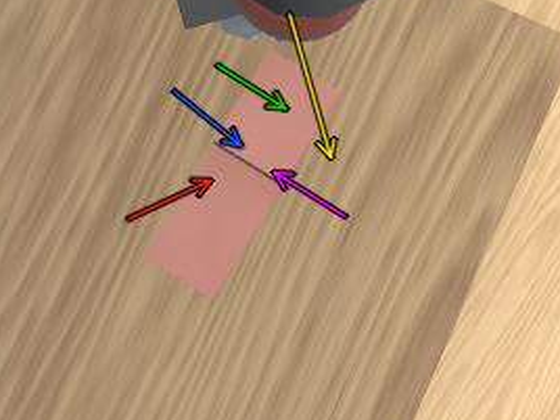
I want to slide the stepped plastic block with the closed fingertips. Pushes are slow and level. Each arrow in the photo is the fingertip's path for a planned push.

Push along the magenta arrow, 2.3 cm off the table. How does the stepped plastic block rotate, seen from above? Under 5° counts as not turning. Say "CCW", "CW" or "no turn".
no turn
